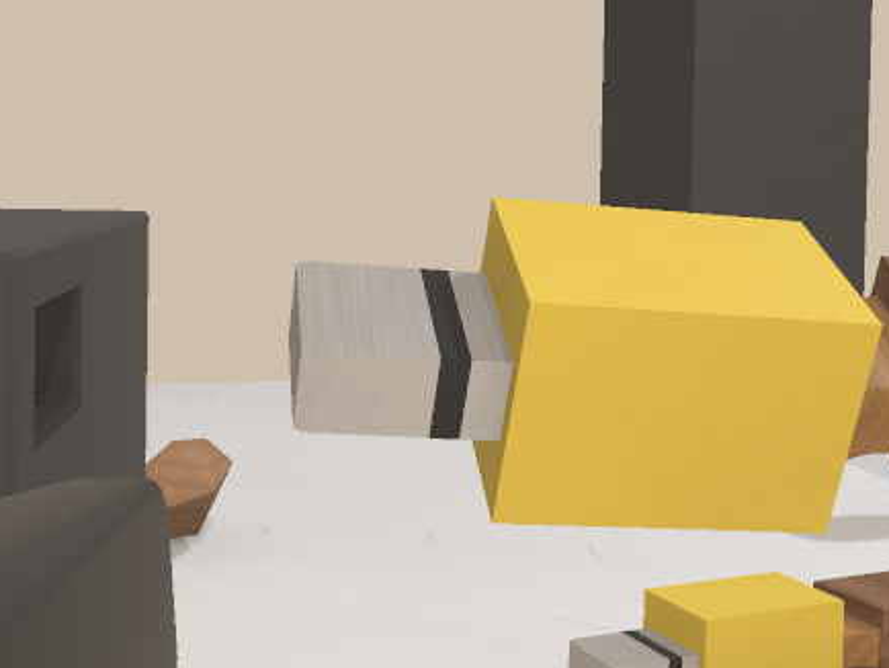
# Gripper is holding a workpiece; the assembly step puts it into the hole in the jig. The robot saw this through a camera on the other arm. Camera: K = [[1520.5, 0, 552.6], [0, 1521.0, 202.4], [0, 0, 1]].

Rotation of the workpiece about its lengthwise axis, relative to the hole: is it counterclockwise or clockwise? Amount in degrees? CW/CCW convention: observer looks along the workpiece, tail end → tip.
21 degrees counterclockwise

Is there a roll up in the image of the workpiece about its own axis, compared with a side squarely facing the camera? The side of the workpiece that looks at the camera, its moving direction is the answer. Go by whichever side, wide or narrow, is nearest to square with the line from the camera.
No

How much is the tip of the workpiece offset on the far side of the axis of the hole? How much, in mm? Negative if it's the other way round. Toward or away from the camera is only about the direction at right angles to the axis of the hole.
-1.2

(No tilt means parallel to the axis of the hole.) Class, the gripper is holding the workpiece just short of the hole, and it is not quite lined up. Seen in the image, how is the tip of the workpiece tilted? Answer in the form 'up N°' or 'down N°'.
up 3°

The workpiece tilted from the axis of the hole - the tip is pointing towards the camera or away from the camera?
Towards

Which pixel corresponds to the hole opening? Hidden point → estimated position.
[59, 362]

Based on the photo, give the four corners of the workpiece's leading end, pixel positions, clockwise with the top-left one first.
[296, 264], [301, 350], [292, 427], [288, 335]

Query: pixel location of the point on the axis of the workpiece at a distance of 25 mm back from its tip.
[564, 357]

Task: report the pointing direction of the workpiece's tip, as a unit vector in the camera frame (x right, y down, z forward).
[-0.97, -0.08, -0.23]

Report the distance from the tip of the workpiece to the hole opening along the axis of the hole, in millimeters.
20.6

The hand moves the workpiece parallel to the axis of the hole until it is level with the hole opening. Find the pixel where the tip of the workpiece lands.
[58, 340]

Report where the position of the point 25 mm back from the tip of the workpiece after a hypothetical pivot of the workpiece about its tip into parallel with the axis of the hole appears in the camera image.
[570, 343]
